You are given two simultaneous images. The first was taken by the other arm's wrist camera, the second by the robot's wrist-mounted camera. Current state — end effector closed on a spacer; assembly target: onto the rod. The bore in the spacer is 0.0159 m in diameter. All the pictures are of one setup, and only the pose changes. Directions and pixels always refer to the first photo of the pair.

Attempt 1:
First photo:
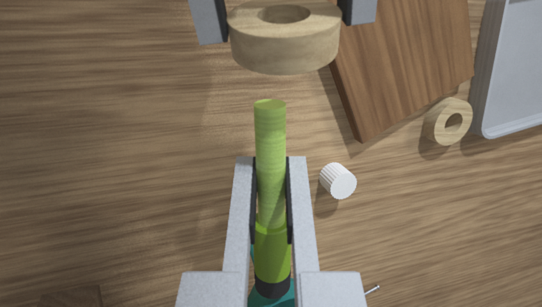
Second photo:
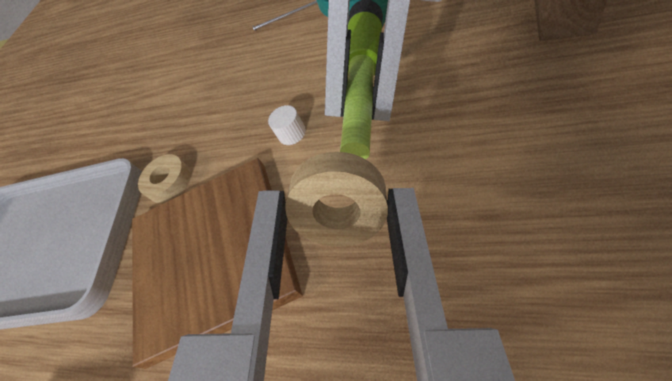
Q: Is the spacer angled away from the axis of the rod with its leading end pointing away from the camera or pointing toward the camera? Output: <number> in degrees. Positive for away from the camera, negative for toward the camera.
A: 16
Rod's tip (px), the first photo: (269, 103)
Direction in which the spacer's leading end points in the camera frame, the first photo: [0.05, 0.72, 0.69]

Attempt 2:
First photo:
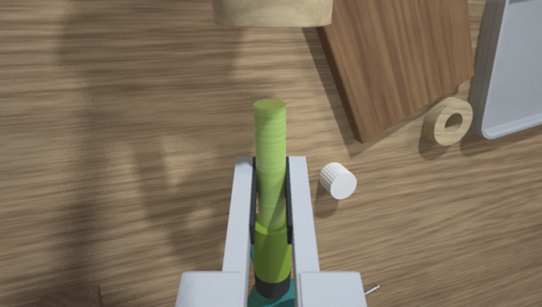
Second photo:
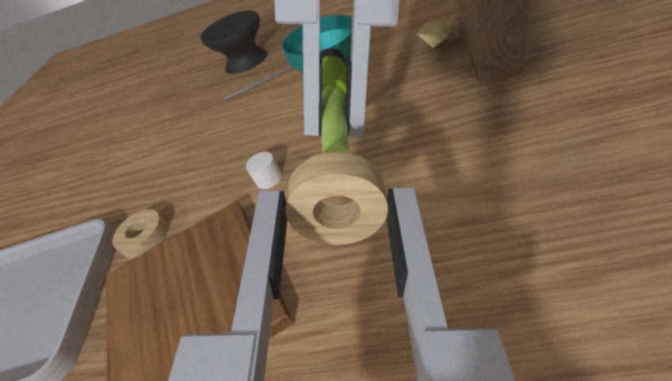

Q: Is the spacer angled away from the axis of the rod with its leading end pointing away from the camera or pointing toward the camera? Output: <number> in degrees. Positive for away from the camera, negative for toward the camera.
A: 0
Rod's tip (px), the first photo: (269, 103)
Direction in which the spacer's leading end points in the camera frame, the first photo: [-0.01, 0.89, 0.46]

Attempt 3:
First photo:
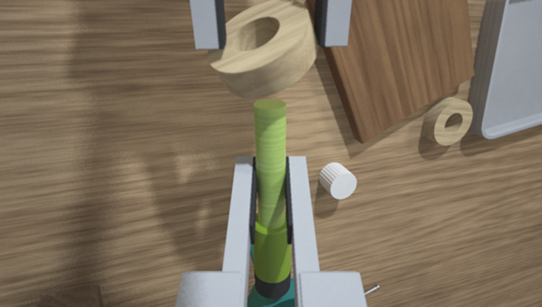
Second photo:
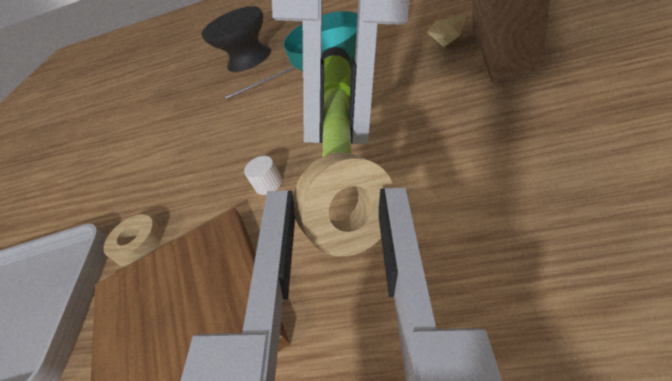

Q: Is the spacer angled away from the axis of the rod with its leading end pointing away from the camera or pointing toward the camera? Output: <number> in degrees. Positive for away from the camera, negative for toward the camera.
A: 26
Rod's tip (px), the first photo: (269, 103)
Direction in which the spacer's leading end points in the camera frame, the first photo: [0.36, 0.54, 0.76]

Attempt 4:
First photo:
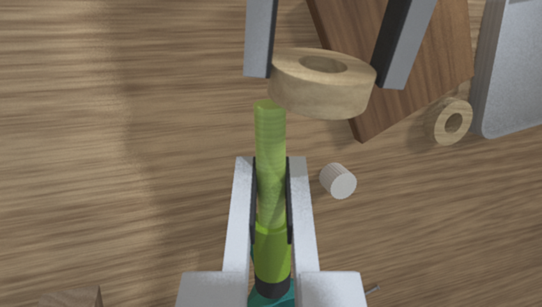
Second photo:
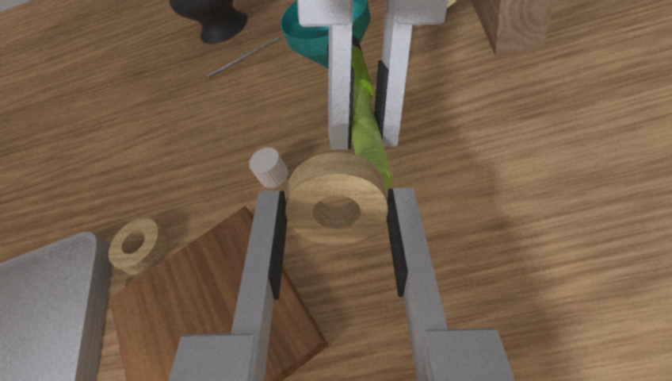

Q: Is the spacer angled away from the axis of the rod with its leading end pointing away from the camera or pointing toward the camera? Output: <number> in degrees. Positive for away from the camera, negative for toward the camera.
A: 7
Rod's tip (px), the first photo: (269, 103)
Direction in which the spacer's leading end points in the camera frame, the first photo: [-0.10, 0.81, 0.57]
